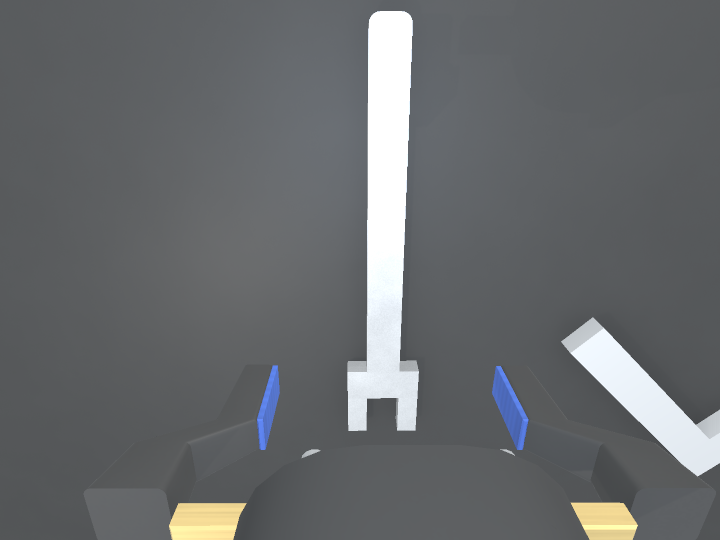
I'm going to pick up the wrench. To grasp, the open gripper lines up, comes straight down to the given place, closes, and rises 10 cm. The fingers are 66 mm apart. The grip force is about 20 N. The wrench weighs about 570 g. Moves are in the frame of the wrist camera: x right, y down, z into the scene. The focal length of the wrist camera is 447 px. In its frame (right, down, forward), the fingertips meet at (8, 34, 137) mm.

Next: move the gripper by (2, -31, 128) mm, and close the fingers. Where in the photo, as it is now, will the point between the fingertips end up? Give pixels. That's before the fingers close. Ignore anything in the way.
(377, 274)

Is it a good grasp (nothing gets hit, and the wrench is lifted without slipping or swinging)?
Yes

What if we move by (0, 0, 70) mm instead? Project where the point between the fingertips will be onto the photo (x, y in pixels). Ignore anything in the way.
(378, 342)

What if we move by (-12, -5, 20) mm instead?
(349, 351)
